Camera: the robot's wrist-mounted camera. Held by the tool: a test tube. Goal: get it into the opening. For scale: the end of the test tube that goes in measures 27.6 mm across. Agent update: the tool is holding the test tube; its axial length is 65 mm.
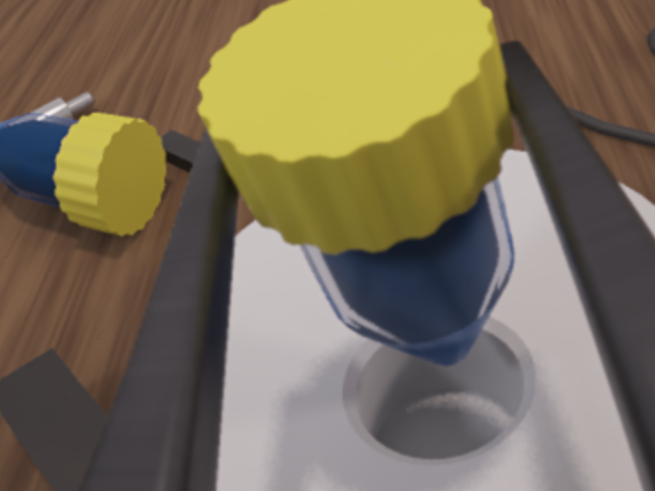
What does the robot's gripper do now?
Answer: Swing the test tube's top 7° right, pivoting on its tip. Move the test tube 2.4 mm left and 1.0 mm towards the camera. Then slide it straight in.

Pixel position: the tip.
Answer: (449,348)

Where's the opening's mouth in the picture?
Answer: (438,382)

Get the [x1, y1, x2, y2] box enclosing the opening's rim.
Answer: [353, 317, 523, 454]

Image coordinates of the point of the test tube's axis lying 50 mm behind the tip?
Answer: (374,144)

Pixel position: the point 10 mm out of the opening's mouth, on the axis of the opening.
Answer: (435,354)

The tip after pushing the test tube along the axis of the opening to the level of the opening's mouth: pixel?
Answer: (452,375)

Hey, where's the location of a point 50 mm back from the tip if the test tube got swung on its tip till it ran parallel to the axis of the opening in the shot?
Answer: (424,132)

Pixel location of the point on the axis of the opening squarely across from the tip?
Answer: (435,355)

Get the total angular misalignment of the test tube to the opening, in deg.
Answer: 7°

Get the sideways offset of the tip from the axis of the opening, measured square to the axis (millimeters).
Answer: 2.6 mm
